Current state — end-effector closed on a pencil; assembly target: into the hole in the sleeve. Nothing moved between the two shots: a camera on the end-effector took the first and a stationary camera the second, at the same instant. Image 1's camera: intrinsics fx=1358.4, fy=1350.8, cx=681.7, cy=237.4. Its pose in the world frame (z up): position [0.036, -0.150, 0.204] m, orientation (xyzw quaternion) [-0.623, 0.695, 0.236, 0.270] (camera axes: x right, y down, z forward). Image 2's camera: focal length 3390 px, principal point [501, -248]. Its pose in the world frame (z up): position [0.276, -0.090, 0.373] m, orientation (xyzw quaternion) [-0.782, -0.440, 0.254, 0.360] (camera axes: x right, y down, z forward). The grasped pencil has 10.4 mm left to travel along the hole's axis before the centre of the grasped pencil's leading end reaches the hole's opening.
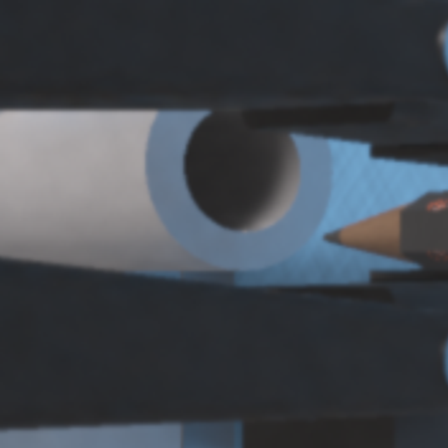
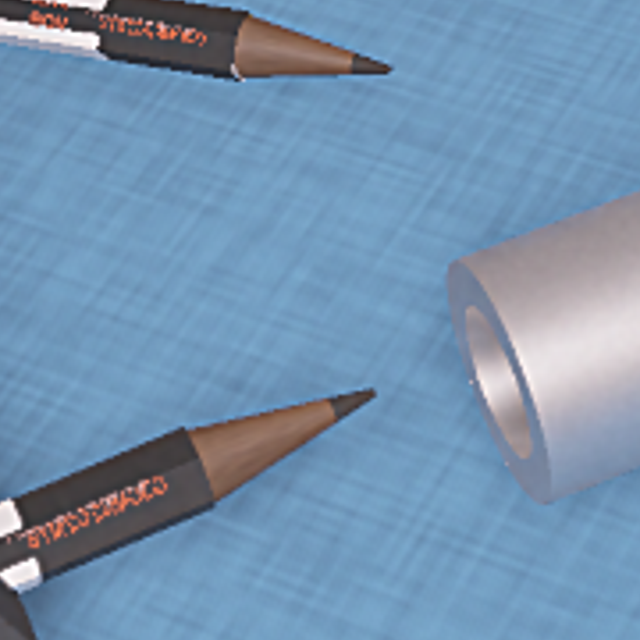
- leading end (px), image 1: [325, 237]
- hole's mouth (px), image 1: [244, 168]
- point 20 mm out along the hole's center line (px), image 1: [334, 159]
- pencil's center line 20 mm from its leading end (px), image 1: [430, 232]
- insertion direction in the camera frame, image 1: [-0.74, 0.02, 0.67]
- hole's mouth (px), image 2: [497, 382]
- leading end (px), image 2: [374, 392]
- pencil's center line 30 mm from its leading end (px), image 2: [102, 508]
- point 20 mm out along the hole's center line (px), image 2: [314, 453]
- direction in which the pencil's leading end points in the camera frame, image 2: [0.90, -0.34, 0.26]
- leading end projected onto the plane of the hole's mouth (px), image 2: [467, 356]
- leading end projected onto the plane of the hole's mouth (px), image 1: [279, 239]
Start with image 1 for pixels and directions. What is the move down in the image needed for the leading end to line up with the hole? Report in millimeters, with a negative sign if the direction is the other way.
-9
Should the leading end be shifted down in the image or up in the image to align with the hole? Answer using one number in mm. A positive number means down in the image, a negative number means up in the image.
-9
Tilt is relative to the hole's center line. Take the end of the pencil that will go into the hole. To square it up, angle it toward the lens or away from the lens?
Away from the lens
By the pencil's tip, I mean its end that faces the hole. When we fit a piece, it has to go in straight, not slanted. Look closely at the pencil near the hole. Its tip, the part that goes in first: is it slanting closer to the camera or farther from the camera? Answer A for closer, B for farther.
A
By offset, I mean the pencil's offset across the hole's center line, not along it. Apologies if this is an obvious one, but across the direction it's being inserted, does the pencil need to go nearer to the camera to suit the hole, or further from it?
nearer
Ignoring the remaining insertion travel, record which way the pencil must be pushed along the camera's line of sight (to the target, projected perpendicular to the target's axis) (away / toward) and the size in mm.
Toward, 4 mm
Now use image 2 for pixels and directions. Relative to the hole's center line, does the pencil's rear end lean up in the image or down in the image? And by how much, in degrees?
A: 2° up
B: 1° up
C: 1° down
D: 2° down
D
